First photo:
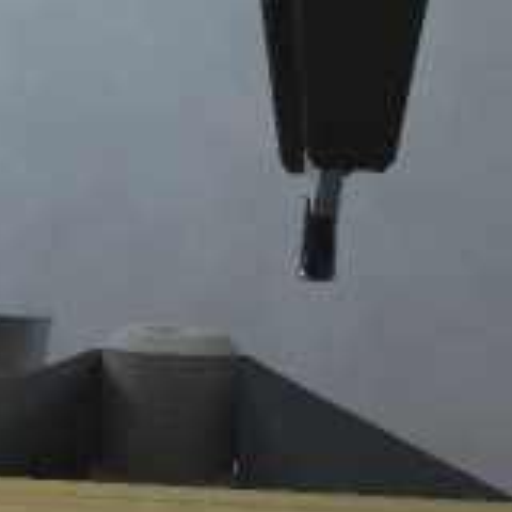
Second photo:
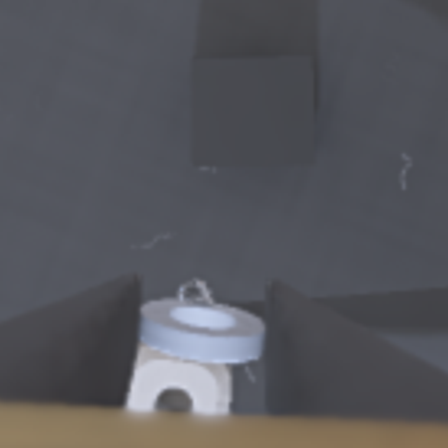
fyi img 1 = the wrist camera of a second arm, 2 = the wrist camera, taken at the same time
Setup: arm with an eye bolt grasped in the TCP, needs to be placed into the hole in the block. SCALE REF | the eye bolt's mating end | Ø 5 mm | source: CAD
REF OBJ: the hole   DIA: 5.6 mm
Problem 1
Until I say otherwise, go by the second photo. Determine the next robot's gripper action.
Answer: Swing the eye bolt's tail end 5 degrees left, pivoting on its tip. Move the eye bolt 0.9 mm left and 17.8 mm away from the camera. Then guide it straight in.
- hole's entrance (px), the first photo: (170, 329)
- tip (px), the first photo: (316, 278)
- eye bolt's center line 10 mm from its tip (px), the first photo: (321, 198)
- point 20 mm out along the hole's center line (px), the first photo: (179, 167)
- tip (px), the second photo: (195, 297)
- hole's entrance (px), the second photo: (173, 407)
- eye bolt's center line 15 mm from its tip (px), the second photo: (201, 328)
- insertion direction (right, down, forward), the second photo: [0.02, 0.03, 1.00]
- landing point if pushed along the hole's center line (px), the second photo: (196, 285)
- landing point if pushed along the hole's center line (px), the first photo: (314, 337)
